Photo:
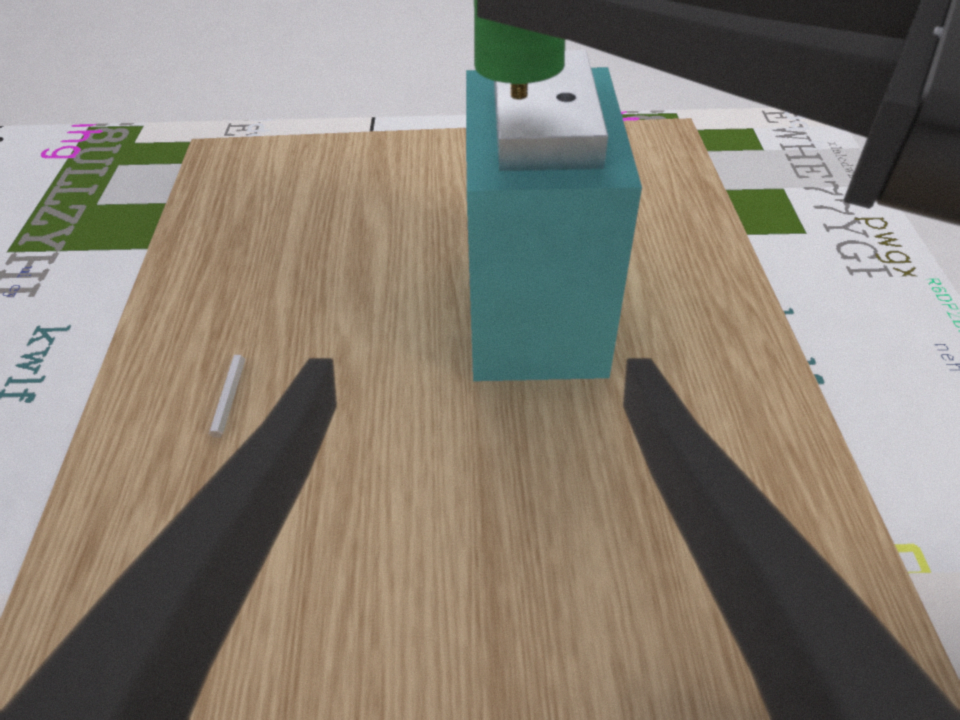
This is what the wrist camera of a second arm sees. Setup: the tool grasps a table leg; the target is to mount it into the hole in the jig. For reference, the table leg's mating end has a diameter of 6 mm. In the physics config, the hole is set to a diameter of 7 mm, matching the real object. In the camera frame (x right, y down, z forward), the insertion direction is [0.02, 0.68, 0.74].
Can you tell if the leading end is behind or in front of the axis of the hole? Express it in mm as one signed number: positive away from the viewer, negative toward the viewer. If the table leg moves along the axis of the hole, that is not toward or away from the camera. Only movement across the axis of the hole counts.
-11
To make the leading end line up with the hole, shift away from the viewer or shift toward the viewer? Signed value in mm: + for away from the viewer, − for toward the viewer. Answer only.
11
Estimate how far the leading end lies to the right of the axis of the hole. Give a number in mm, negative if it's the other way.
-16
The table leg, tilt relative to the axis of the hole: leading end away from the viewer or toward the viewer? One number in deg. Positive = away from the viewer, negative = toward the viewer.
-2.8
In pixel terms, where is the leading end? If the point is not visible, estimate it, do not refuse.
(519,96)
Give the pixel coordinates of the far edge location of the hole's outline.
(566,92)
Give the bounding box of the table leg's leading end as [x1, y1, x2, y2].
[510, 92, 527, 100]
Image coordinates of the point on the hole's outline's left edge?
(555,97)
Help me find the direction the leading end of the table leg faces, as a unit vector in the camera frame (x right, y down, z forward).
[0.03, 0.71, 0.70]
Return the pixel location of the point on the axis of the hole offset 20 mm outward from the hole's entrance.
(570,38)
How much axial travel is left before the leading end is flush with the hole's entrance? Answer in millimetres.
5 mm
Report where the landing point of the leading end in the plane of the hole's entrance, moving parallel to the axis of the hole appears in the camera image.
(518,111)
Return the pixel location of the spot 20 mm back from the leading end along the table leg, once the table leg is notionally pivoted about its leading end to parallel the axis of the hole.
(520,35)
